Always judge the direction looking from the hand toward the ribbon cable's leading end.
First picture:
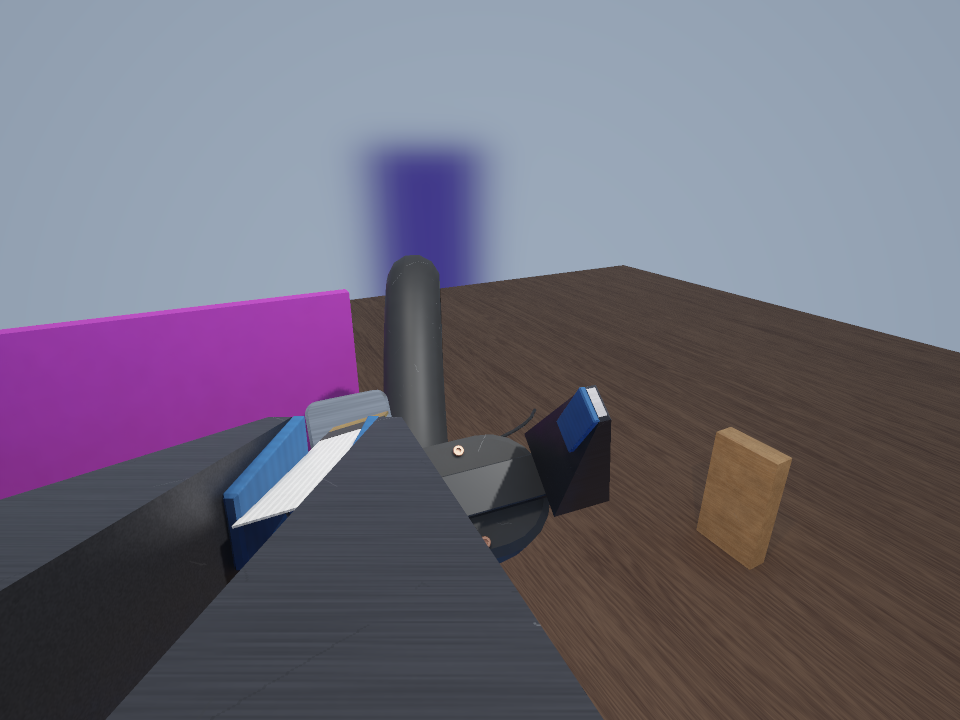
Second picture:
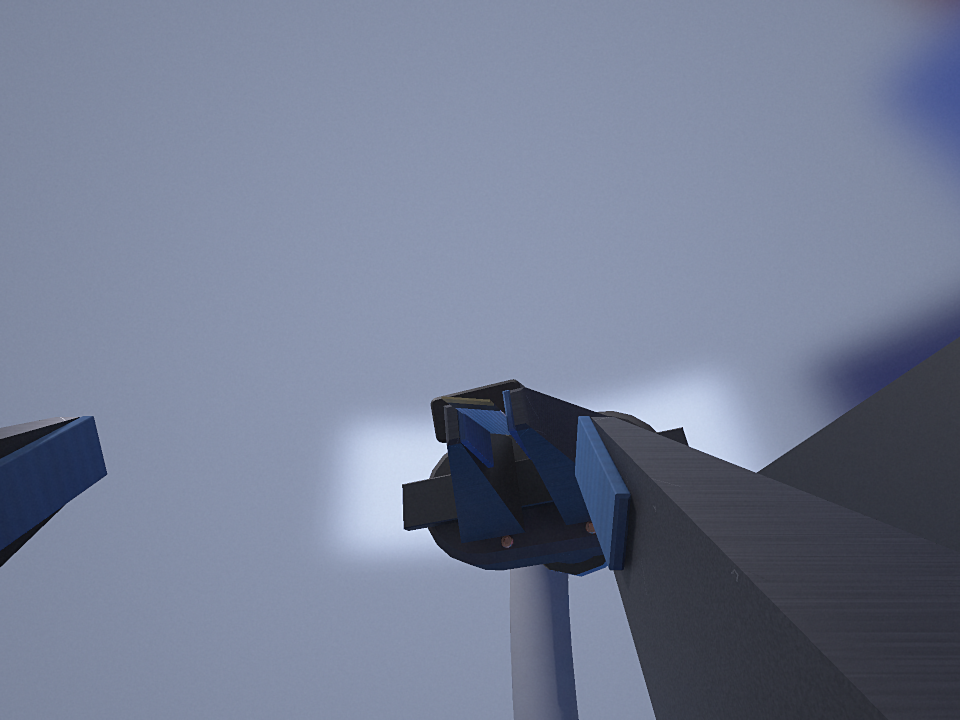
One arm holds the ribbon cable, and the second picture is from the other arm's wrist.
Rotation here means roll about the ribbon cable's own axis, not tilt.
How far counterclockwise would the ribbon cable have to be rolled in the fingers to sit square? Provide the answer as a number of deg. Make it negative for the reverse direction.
-17
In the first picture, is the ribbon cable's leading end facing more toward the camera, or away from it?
Away
